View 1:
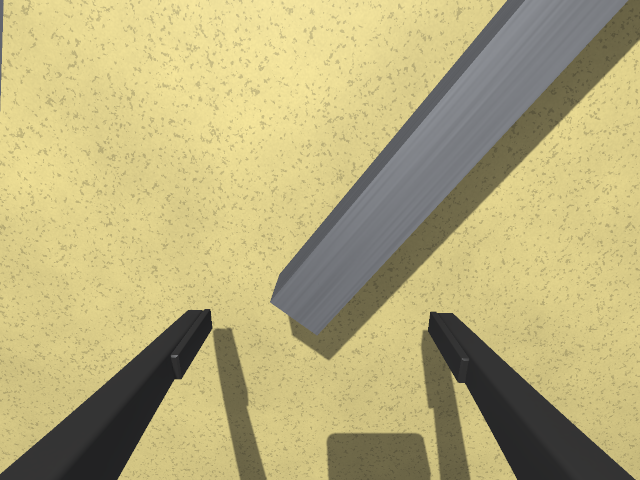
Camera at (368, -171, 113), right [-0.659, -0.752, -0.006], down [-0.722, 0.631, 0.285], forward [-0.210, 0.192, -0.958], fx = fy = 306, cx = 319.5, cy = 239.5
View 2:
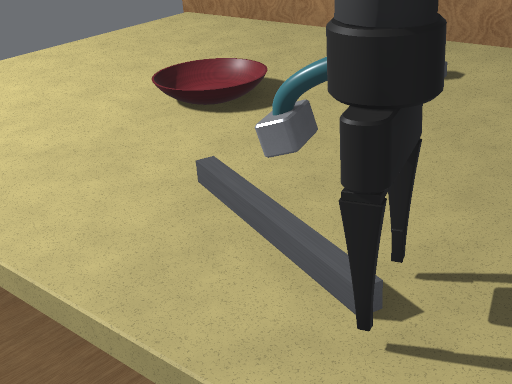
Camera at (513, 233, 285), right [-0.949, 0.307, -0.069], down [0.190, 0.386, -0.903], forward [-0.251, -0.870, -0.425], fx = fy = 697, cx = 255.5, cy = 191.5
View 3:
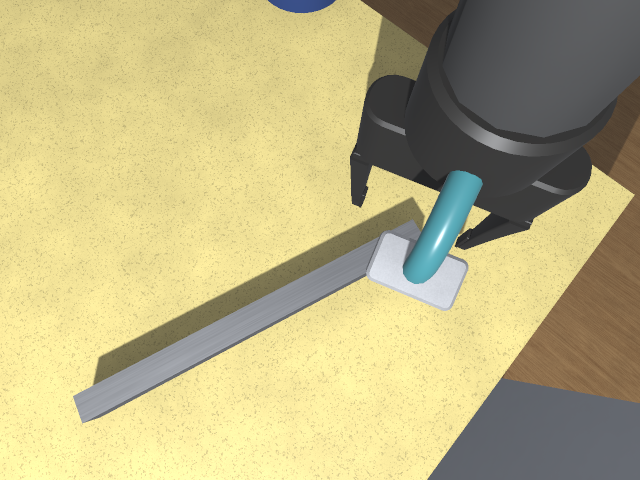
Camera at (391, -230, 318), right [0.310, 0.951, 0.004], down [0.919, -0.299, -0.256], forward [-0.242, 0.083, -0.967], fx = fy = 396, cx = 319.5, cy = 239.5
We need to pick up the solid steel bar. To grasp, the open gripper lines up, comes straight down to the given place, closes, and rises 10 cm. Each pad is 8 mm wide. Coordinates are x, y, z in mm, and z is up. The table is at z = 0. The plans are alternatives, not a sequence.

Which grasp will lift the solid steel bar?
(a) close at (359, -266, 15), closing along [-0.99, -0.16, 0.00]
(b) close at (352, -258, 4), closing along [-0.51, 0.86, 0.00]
(a)
